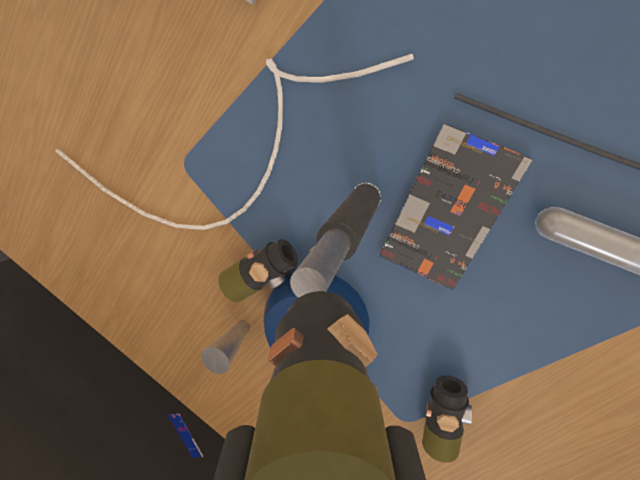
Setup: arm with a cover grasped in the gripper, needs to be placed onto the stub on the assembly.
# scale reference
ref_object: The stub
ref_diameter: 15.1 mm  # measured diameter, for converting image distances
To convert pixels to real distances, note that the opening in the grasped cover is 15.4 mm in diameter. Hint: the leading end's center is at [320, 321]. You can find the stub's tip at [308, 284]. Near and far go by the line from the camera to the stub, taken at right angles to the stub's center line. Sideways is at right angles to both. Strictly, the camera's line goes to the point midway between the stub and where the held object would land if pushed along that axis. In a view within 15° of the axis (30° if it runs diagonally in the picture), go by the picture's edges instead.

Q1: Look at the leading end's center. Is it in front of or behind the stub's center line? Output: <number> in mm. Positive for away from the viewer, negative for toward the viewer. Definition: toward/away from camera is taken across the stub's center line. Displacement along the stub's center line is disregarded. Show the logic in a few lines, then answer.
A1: Leading end at [320, 321], stub at [308, 284]
Gap along the axis ≈ 13.4 mm
Pushed straight on, it lands at [329, 303]
Its miss has a component of 5.5 px away from the viewer
Scale that way ≈ 2.12 px/mm
Offset = 5.5 / 2.12 = 2.6 mm
Answer: 2.6
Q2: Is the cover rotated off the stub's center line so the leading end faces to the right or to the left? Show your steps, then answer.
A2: Leading end at [320, 321]
50 mm back along its center line: [320, 439]
If it were straight, that would be at [265, 432]
The difference has a component of 49.8 px to the right
At about 4.19 px/mm, that's 49.8 / 4.19 = 11.9 mm
Its back end leans asin(11.9 / 50) = 14° that way, so its leading end points to the left
Answer: left
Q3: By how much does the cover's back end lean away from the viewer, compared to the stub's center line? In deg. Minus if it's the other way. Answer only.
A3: -7
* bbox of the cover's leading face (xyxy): [285, 290, 355, 351]
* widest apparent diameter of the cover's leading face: 70 px
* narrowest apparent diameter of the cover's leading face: 60 px
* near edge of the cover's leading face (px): [336, 293]
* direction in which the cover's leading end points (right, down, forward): [0.00, -0.33, 0.94]
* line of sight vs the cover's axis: 33°
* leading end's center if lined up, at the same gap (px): [297, 301]
